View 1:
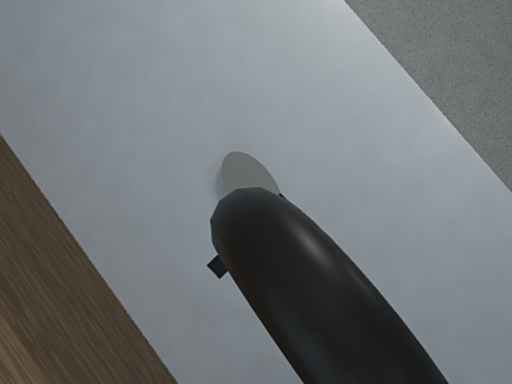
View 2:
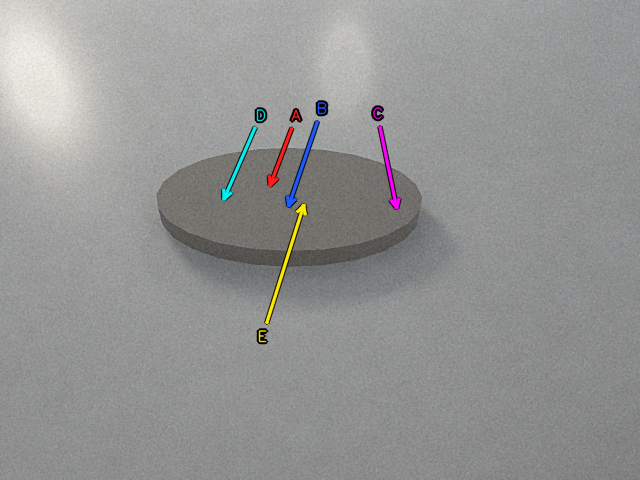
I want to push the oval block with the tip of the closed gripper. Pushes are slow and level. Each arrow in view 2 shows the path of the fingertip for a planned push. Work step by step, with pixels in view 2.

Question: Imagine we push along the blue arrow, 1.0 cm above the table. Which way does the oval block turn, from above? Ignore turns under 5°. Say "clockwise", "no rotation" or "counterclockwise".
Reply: Center of mass: (289, 204)
Path: (317, 122) to (288, 205)
The line of the push goes through the center of mass.
That leaves almost no lever to turn it.
Answer: no rotation
